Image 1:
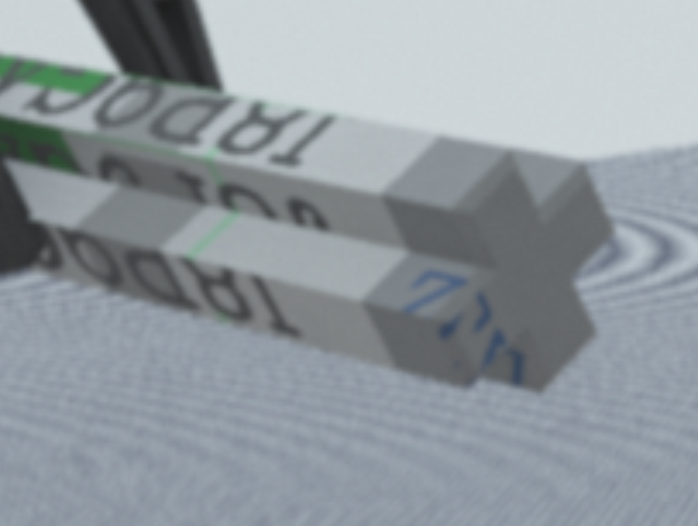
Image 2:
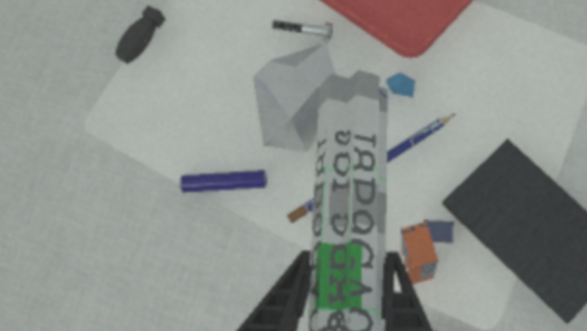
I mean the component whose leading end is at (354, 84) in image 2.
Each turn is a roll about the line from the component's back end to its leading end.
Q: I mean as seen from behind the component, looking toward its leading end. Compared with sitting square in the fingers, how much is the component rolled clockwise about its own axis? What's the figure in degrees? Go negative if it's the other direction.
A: 30
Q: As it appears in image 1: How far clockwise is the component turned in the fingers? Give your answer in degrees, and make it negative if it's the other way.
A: -30
